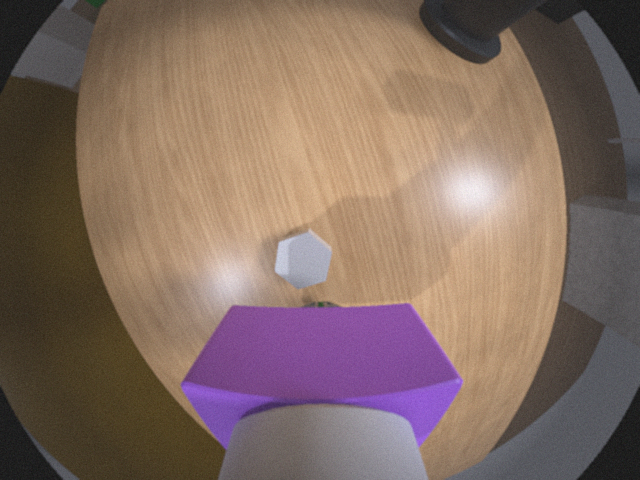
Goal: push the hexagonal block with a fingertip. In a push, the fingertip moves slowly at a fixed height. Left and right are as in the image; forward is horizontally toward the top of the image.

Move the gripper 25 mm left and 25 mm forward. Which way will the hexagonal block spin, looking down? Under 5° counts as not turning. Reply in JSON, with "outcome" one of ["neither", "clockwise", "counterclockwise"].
{"outcome": "clockwise"}

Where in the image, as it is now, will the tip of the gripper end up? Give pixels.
(284, 270)
